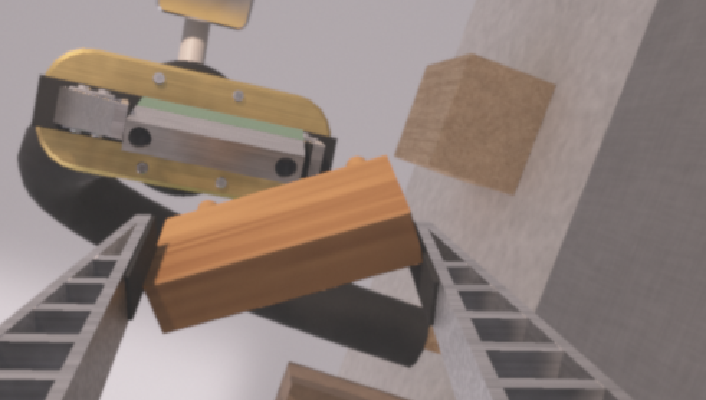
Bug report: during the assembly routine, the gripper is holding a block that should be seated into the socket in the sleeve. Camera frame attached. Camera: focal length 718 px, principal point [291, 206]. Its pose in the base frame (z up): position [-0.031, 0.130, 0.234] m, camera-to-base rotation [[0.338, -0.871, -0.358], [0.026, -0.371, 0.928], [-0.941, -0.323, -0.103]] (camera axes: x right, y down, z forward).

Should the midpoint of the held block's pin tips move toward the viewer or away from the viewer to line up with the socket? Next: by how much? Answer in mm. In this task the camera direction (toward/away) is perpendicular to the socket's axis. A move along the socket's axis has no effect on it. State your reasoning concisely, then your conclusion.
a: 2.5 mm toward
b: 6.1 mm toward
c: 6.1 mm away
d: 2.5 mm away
Leading end at [282, 188], socket at [213, 153]
Gap along the axis ≈ 12.1 mm
Pushed straight in, it lands at [282, 173]
Its miss has a component of 8.2 px away from the viewer
Scale that way ≈ 3.34 px/mm
Offset = 8.2 / 3.34 = 2.5 mm
So: a

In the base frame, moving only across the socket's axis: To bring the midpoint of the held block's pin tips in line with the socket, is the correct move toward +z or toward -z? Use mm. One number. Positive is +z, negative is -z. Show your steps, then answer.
Move to the right ≈ -20.2 mm, along [0.17, 0.03, -0.99]
Move away from the viewer ≈ -2.5 mm, along [-0.99, 0.01, -0.17]
z: -20.2 × -0.99 + -2.5 × -0.17 = 20.4 mm
So: +20.4

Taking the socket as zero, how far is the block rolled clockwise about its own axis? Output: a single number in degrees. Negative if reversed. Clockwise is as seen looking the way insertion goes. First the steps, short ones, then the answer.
Across its leading end, its midline runs from [198, 212] to [367, 163]
Matched to the socket, that would run from [194, 170] to [367, 205]
So it's rolled about 29° anticlockwise
So: -29

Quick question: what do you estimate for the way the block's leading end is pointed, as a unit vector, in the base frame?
[0.00, 1.00, 0.04]

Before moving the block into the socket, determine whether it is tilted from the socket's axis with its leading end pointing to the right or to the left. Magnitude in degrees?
1 deg left

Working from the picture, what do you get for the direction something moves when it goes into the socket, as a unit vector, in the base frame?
[0.00, 1.00, 0.03]

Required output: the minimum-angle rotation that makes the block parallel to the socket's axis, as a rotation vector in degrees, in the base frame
[-1, 0, 0]

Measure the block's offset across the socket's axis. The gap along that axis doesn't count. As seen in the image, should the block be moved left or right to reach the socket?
Left

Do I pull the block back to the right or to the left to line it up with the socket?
left

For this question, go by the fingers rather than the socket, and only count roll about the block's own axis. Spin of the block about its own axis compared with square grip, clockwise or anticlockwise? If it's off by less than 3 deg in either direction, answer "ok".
anticlockwise

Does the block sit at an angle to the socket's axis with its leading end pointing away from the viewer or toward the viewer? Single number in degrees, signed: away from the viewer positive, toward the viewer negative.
0

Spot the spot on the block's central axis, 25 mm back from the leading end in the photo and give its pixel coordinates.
[282, 225]

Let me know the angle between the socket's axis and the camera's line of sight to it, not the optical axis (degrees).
19

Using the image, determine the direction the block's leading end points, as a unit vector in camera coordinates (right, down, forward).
[-0.01, -0.38, 0.92]
